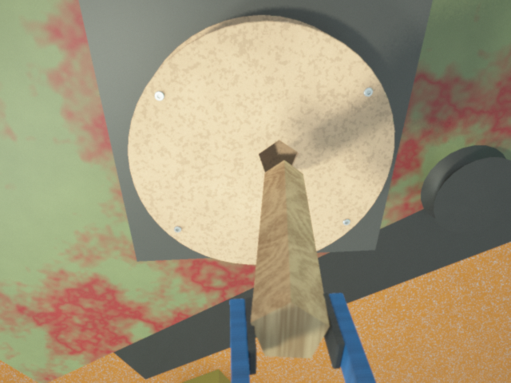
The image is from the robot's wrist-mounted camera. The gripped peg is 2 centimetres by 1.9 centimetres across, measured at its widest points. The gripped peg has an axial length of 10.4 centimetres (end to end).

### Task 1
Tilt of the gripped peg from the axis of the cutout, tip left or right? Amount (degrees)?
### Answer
right, 5 deg
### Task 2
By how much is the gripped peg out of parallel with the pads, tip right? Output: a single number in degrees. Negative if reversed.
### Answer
8
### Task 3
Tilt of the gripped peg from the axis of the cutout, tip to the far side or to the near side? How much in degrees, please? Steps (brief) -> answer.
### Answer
Tip at (283, 179)
50 mm back along its center line: (285, 228)
If it were straight, that would be at (301, 239)
The difference has a component of 14.3 px to the near side
At about 1.96 px/mm, that's 14.3 / 1.96 = 7.3 mm
Its back end leans asin(7.3 / 50) = 8° that way, so its tip points to the far side
Answer: far side, 8 deg
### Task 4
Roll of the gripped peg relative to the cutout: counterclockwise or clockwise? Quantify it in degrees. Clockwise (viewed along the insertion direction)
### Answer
0 deg
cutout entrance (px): (278, 159)
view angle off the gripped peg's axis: 23 deg
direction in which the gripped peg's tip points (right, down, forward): [0.06, -0.42, 0.91]
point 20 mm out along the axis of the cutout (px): (283, 175)
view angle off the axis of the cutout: 27 deg
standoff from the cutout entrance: 24.7 mm
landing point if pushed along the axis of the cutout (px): (277, 158)
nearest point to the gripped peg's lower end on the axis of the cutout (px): (284, 180)
